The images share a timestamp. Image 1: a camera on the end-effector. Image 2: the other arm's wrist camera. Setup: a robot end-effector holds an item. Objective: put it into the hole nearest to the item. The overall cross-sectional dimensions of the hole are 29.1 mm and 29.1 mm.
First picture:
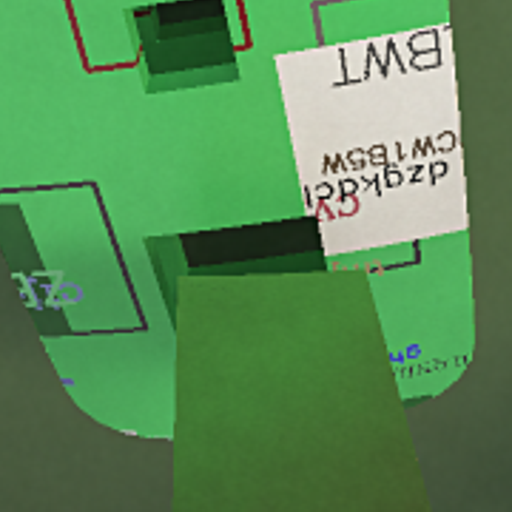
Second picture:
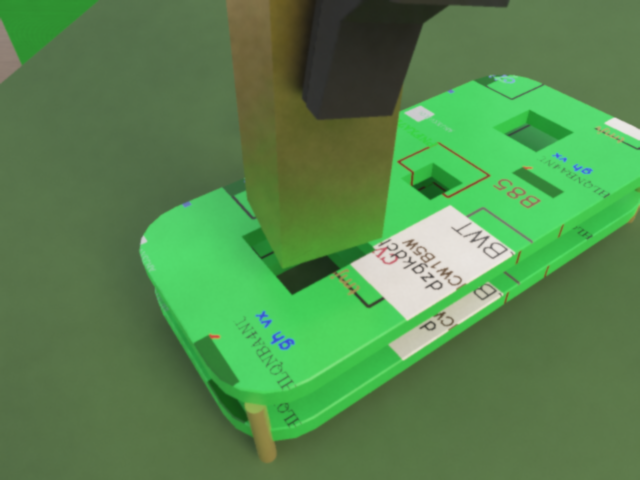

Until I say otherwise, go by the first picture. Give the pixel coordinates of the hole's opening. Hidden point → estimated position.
(245, 288)
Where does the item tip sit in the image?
(271, 338)
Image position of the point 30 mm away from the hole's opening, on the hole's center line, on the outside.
(244, 421)
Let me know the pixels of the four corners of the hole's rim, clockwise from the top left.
(142, 237), (316, 214), (339, 331), (181, 350)
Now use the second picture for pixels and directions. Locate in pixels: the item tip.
(312, 218)
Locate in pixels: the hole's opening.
(307, 243)
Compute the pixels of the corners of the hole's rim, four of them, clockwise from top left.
(241, 236), (320, 199), (376, 249), (291, 295)
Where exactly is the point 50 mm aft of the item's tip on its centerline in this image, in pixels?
(313, 45)
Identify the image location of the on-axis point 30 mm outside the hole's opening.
(300, 160)
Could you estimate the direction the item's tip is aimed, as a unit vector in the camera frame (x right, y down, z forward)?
[-0.02, 0.70, 0.71]
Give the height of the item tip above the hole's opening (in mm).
12.9 mm
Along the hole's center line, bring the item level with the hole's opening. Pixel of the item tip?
(314, 251)
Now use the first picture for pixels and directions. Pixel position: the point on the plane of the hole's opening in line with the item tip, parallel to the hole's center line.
(269, 286)
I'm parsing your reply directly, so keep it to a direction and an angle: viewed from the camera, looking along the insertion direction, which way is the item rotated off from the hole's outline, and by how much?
clockwise 11°
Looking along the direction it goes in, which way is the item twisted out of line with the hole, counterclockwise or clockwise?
It's twisted 11° clockwise out of line.
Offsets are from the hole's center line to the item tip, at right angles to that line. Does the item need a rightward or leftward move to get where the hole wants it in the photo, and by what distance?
Leftward, 4.2 mm
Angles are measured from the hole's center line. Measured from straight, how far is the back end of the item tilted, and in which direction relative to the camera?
3°, toward the camera
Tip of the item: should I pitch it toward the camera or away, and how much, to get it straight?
Toward, 3°
